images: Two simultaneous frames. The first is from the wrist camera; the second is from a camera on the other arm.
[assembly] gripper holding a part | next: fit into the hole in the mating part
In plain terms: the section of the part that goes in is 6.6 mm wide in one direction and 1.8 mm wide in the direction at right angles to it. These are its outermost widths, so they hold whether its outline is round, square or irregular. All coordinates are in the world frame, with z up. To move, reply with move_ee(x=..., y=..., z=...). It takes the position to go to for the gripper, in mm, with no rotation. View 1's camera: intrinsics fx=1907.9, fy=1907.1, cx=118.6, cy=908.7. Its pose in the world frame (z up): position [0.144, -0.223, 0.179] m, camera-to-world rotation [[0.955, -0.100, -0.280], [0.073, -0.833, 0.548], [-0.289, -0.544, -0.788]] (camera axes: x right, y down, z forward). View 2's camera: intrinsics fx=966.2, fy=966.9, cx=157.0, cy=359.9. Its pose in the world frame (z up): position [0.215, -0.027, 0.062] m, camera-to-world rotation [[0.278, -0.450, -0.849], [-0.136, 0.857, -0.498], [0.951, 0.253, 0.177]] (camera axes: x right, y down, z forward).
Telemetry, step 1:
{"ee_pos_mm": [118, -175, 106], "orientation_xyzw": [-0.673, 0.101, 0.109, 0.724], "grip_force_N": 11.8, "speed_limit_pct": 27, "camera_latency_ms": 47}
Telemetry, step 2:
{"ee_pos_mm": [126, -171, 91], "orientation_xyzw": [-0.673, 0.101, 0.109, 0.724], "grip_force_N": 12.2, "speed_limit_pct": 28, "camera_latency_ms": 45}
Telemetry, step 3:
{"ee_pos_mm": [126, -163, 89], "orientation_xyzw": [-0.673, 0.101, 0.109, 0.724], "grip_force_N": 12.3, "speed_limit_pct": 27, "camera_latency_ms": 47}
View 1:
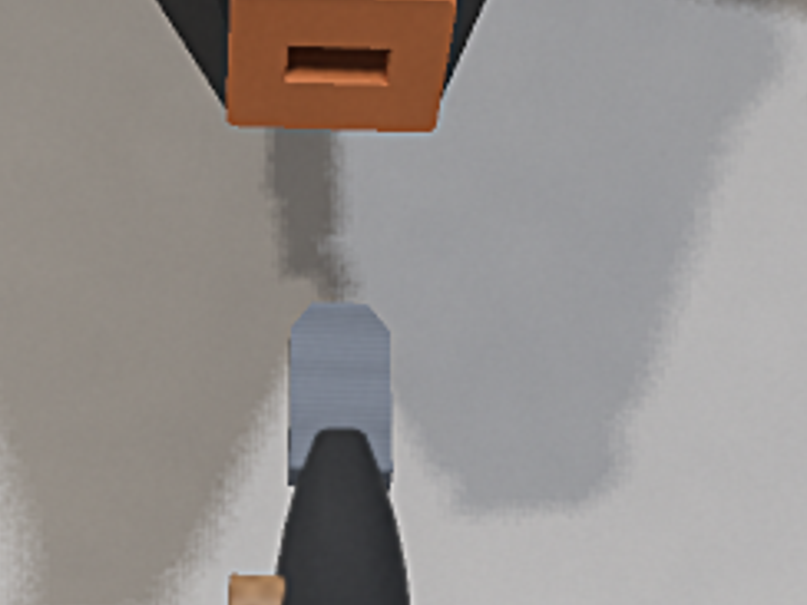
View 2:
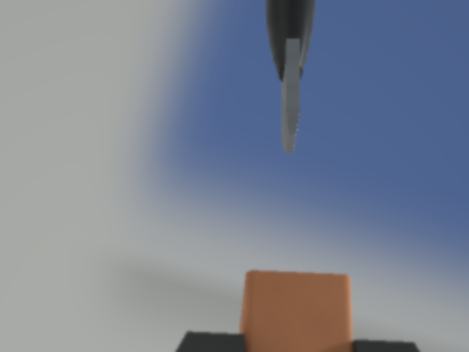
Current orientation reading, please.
[-0.673, 0.101, 0.109, 0.724]
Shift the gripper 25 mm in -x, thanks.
move_ee(x=101, y=-163, z=89)
